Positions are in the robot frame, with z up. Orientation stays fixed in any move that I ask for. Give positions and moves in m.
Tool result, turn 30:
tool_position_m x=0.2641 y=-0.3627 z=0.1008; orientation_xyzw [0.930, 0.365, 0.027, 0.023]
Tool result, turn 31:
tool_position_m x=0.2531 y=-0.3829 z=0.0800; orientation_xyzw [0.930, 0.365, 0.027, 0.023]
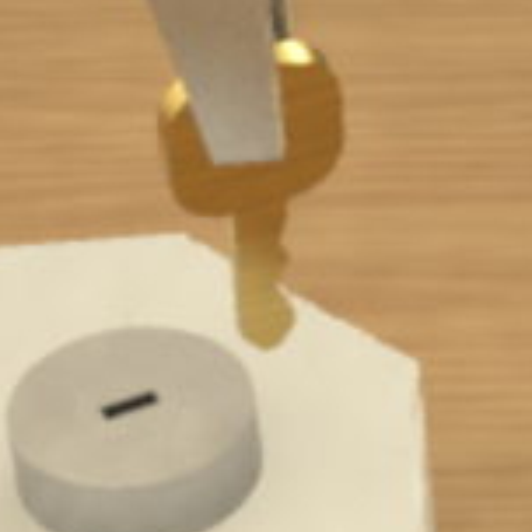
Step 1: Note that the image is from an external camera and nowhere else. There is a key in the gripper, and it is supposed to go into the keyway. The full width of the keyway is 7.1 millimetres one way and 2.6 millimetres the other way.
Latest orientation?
[0.930, 0.365, 0.027, 0.023]

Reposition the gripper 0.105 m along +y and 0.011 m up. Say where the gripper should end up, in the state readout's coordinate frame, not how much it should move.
x=0.2531 y=-0.2779 z=0.0910

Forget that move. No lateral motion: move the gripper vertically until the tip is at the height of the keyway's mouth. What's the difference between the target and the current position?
x=0.0000 y=0.0000 z=-0.0067

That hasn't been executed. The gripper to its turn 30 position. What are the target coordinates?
x=0.2641 y=-0.3627 z=0.1008
